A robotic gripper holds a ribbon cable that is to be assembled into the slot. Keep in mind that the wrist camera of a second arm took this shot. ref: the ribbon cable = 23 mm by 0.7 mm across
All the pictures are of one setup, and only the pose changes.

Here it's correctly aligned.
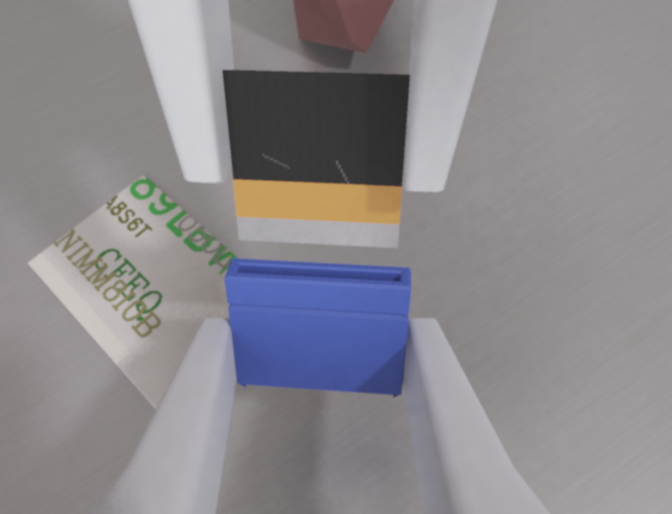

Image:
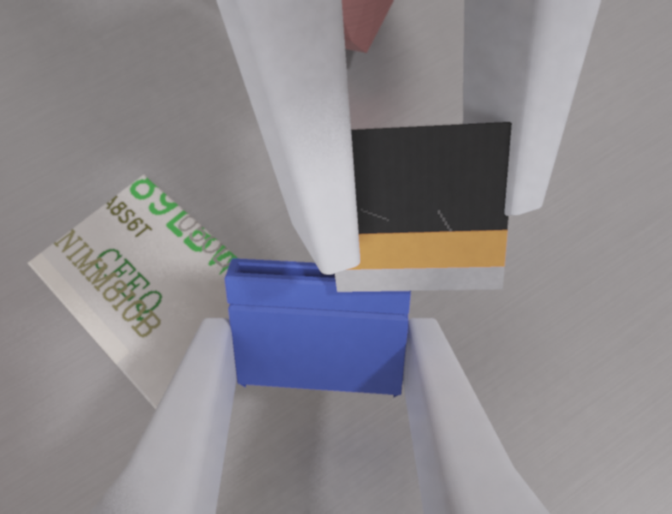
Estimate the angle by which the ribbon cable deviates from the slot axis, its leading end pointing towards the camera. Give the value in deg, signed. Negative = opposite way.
-2.4
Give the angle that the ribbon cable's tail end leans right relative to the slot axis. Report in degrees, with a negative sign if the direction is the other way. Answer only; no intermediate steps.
-5.2
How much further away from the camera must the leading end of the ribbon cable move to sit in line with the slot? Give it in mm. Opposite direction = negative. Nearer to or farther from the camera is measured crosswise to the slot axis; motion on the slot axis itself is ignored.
4.6
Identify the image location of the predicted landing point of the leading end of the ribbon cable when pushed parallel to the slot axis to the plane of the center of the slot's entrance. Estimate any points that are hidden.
[417, 295]
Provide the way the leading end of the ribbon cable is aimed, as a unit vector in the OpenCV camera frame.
[0.11, 0.78, 0.61]

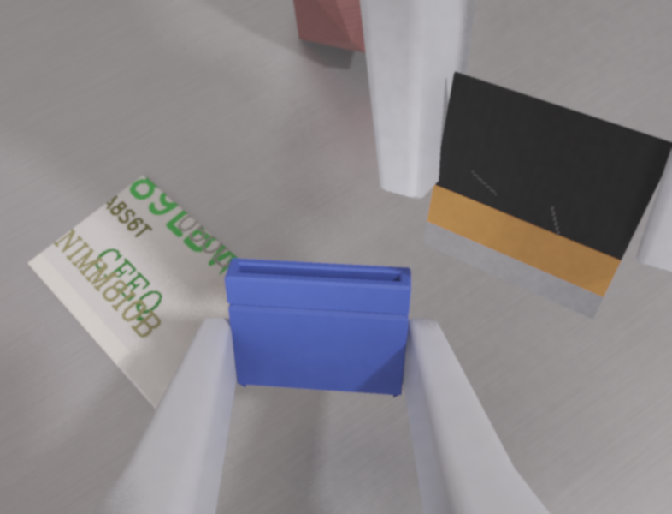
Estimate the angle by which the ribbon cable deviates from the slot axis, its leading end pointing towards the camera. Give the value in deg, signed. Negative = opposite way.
-8.7
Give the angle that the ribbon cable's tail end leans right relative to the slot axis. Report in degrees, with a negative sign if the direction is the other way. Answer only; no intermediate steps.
2.9
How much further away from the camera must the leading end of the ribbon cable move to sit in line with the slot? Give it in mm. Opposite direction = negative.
8.0
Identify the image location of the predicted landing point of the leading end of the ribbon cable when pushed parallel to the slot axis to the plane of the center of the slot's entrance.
[495, 323]
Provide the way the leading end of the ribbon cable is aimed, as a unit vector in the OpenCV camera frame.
[-0.02, 0.70, 0.71]

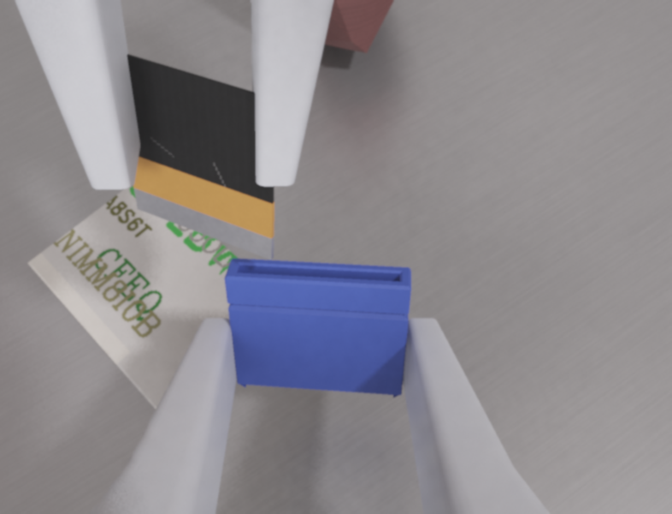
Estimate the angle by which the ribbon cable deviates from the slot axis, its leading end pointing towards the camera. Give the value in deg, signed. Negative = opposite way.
-7.2
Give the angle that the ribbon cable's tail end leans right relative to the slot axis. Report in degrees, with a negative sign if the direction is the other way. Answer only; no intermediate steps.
3.1
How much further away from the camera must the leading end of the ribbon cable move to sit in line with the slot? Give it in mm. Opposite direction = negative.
-3.9
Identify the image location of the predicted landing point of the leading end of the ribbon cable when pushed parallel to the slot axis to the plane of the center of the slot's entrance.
[207, 264]
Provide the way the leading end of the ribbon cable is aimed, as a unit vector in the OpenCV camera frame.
[-0.06, 0.73, 0.68]

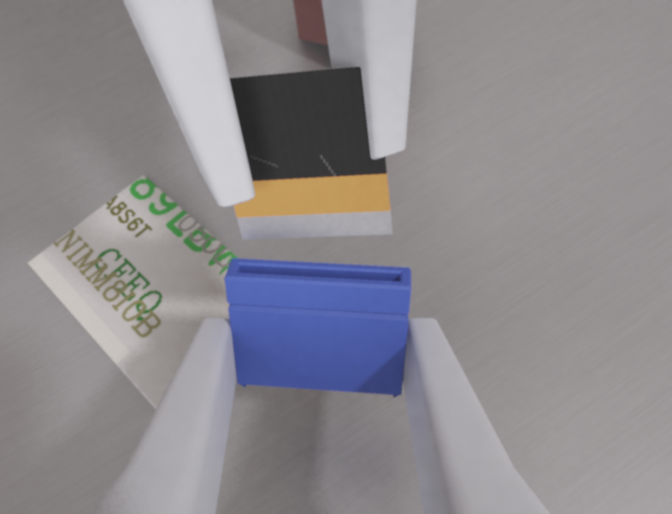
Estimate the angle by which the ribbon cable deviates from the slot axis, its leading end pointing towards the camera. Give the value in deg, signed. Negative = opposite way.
0.8
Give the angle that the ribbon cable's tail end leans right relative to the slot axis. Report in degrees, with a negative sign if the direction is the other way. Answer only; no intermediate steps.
-7.6
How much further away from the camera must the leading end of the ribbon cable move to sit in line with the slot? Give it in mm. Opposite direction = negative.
-3.9
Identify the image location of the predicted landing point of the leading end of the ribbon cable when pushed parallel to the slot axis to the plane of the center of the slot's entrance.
[316, 256]
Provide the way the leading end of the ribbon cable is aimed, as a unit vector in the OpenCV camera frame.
[0.14, 0.81, 0.57]

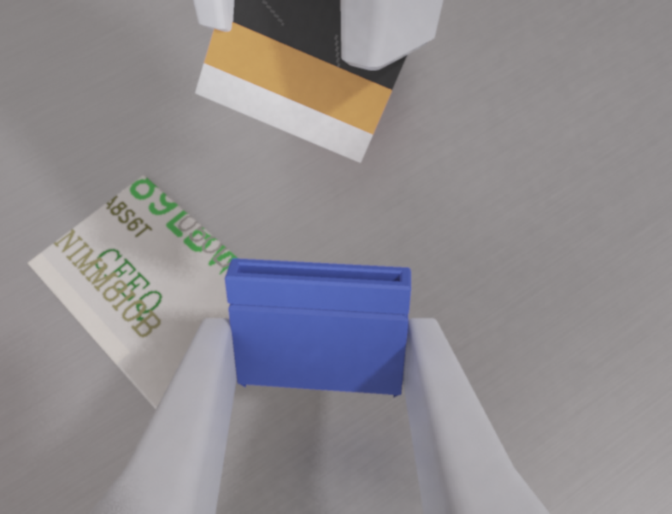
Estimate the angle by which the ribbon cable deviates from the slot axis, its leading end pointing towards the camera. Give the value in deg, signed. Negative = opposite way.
7.1
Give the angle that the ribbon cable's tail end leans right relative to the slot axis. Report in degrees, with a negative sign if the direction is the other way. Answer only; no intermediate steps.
22.0
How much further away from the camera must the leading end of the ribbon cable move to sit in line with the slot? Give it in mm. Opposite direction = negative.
-0.7
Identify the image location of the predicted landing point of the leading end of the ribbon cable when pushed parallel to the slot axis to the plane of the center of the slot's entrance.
[286, 270]
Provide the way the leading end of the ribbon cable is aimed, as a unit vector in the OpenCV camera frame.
[-0.36, 0.82, 0.44]
